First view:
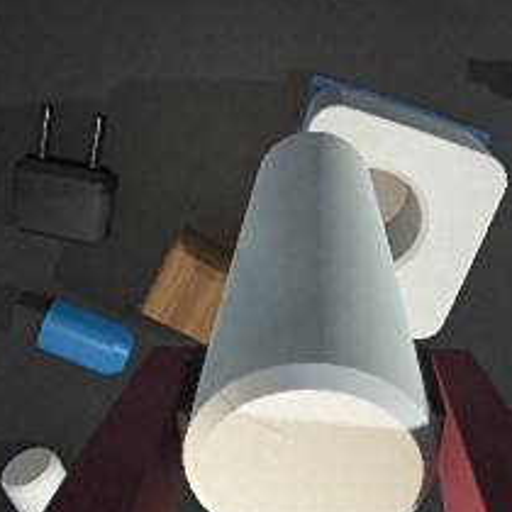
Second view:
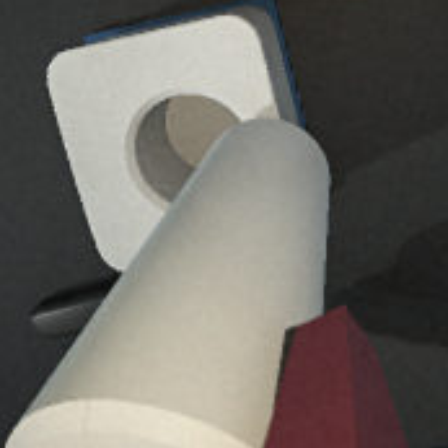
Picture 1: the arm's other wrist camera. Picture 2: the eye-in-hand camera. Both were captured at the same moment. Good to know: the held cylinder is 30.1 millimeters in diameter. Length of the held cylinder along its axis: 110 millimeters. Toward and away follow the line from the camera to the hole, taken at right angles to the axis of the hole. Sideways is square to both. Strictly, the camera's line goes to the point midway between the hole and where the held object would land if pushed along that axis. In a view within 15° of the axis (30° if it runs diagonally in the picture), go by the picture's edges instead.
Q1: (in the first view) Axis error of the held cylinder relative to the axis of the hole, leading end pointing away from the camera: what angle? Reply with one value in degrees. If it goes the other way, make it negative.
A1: 0
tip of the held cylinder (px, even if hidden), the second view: (267, 175)
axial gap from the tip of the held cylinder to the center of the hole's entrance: 3 mm
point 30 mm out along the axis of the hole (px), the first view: (377, 267)
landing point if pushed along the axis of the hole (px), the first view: (313, 179)
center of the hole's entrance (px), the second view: (191, 155)
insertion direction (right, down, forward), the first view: [0.01, -0.60, 0.80]
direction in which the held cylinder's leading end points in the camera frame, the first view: [0.01, -0.60, 0.80]
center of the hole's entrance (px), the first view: (368, 222)
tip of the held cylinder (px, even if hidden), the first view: (313, 183)
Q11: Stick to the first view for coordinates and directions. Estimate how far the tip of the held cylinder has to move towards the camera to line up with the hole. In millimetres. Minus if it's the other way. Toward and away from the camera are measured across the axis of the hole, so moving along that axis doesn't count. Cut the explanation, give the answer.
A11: -14
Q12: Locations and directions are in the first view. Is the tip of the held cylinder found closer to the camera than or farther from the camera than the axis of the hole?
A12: closer
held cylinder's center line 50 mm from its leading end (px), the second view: (236, 265)
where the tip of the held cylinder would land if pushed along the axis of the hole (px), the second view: (269, 171)
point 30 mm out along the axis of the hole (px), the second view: (159, 196)
